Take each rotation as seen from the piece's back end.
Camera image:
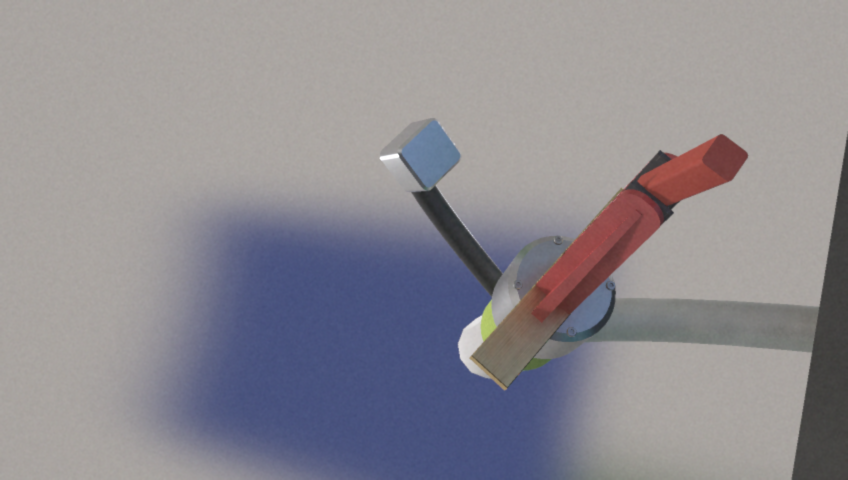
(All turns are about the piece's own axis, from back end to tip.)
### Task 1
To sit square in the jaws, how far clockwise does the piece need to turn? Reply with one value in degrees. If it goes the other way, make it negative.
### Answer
-8

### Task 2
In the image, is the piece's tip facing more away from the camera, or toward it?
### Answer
Toward

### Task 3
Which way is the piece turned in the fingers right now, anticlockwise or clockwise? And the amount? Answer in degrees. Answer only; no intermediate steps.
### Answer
8° clockwise
